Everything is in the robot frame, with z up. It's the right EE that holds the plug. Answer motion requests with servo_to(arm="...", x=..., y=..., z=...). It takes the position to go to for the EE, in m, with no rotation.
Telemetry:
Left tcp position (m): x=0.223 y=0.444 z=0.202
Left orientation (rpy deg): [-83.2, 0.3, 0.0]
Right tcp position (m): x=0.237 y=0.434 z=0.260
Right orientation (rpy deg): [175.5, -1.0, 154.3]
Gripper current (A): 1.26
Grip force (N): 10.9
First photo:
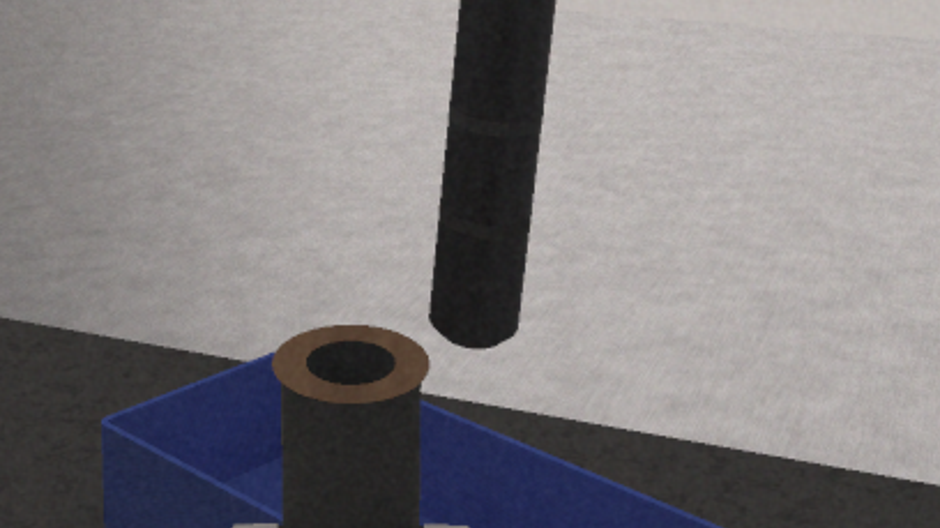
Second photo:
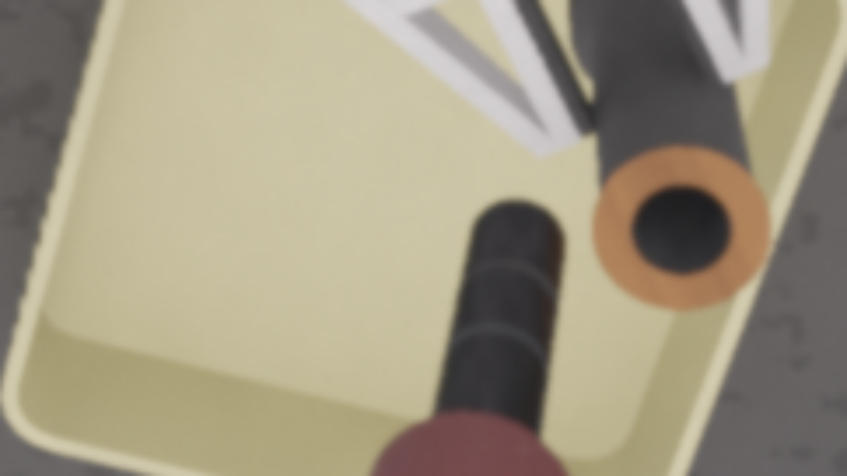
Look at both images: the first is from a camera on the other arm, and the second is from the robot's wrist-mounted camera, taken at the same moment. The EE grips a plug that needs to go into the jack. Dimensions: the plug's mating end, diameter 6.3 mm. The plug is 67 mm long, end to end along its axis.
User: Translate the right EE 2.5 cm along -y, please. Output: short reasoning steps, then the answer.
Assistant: Now at x=0.237 y=0.434 z=0.260
Move by x=0.000 y=-0.025 z=0.000
x: 0.237 + 0.000 = 0.237
y: 0.434 - 0.025 = 0.409
z: 0.260 + 0.000 = 0.260
So: servo_to(arm="right", x=0.237, y=0.409, z=0.260)
